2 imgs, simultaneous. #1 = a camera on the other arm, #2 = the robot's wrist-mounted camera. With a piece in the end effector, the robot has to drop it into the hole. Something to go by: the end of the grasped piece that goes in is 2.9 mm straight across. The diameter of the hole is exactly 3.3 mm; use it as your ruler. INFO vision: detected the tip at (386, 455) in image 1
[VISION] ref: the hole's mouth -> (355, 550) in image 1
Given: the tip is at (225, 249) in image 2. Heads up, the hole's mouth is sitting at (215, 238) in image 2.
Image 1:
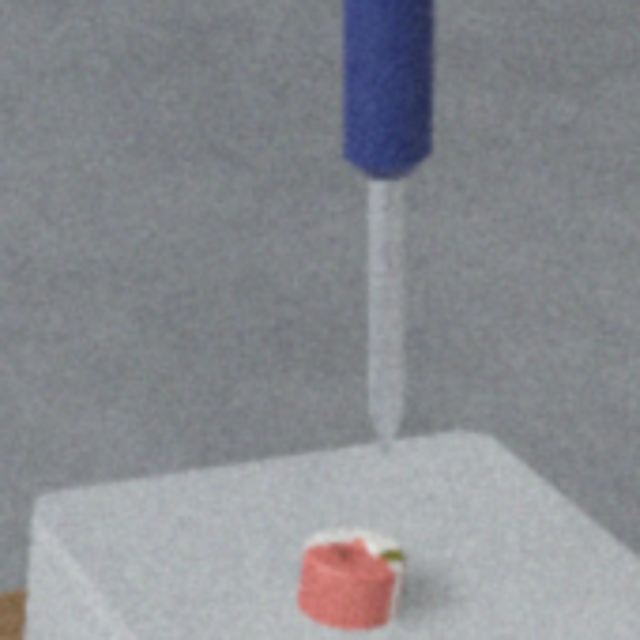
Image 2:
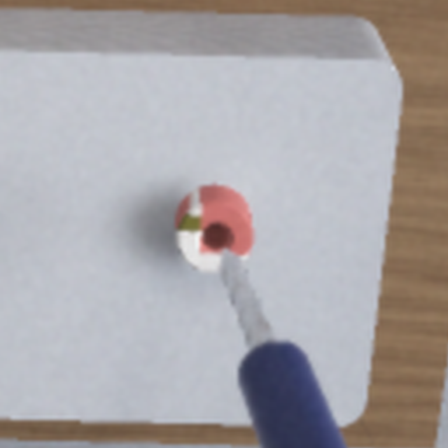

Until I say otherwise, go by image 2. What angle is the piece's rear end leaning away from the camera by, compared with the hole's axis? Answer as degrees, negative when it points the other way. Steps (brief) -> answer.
Tip at (225, 249)
30 mm back along its center line: (279, 386)
If it were straight, that would be at (238, 370)
The difference has a component of 21.1 px away from the camera
At about 9.41 px/mm, that's 21.1 / 9.41 = 2.2 mm
Its rear end leans asin(2.2 / 30) = 4° that way, so its tip points toward the camera
Answer: 4

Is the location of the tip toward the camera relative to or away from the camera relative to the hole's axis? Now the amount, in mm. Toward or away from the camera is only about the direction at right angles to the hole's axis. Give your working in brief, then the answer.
Image 2: tip at (225, 249), hole at (215, 238)
Image 1: tip at (386, 455), hole at (355, 550)
Let g be the gap along the axis, d the offset away from image 2's camera, and s the offset to the right in image 2
s ≈ 1.0 mm
In image 2 it looks 1.4 mm out along the axis: 0.37 g + 0.93 d - 0.01 s = 1.4
In image 1 it looks 8.6 mm out along the axis: 0.88 g + 0.36 d - 0.32 s = 8.6
Solving: g = 11.4 mm, d = -3.0 mm
Answer: toward, 3.0 mm
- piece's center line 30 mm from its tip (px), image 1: (387, 121)
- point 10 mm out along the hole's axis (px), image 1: (371, 453)
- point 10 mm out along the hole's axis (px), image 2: (218, 271)
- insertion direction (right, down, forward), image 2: [0.01, -0.52, 0.86]
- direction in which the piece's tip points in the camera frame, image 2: [-0.12, -0.56, 0.82]
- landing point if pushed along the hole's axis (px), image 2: (221, 212)
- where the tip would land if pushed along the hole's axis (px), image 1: (367, 568)

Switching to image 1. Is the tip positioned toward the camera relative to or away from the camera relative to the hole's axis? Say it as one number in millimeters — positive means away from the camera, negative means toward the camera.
-3.0

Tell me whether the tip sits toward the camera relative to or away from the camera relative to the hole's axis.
toward
